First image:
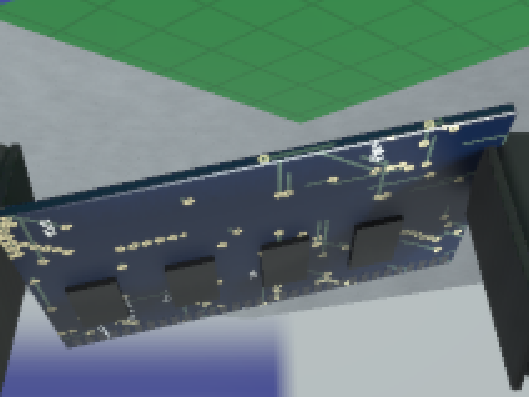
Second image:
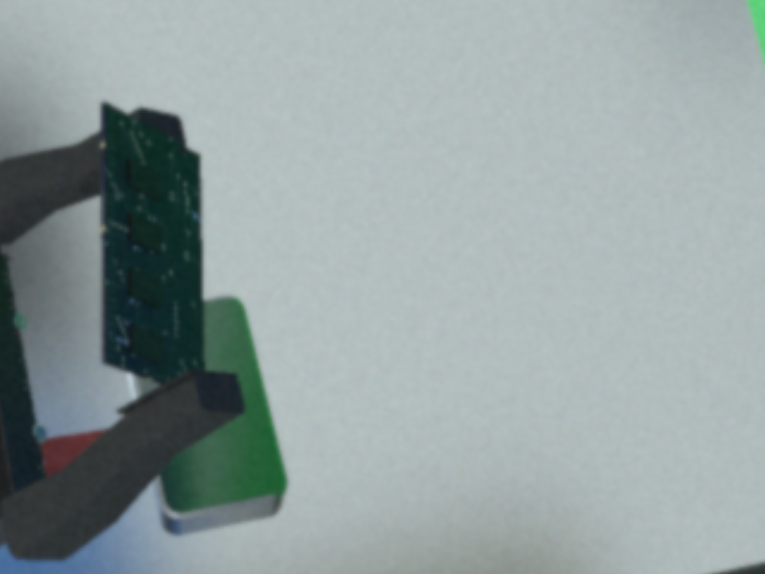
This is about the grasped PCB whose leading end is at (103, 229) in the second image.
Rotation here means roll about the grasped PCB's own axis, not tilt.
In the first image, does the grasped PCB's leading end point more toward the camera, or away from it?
Away
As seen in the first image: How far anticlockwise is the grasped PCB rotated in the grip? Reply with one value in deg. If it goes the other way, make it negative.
12
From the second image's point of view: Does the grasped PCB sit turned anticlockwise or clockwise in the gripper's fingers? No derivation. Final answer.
Clockwise
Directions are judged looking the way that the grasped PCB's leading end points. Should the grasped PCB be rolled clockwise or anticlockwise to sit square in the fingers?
Clockwise
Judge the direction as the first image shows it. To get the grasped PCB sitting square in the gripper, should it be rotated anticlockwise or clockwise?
Clockwise
